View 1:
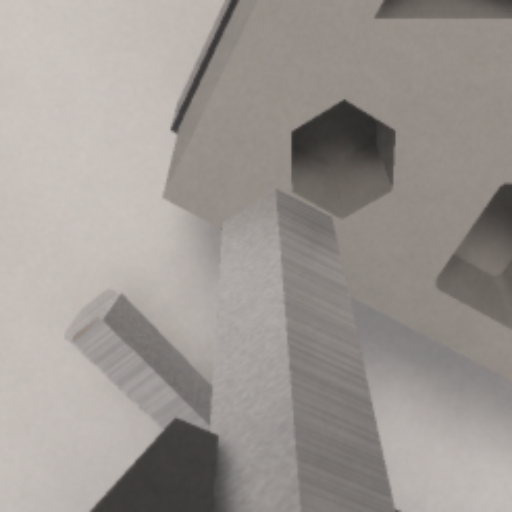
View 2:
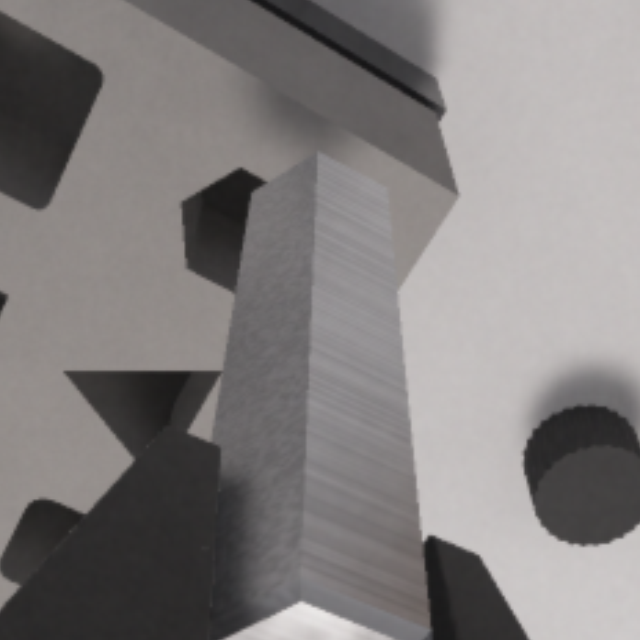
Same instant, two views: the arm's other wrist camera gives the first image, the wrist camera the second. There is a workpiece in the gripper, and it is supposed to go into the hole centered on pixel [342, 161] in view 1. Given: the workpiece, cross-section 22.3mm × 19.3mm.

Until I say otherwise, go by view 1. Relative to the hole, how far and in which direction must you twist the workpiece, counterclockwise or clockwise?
Twist it 2° clockwise.
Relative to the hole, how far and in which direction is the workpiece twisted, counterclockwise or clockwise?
It's twisted 2° counterclockwise.
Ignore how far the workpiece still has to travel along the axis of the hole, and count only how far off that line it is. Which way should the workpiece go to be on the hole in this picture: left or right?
right
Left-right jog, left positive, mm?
-13.9 mm
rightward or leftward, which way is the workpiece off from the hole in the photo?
leftward
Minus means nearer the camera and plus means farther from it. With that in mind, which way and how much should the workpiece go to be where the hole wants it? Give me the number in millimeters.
-7.4 mm
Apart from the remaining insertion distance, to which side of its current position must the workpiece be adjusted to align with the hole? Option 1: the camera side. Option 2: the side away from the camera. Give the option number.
1
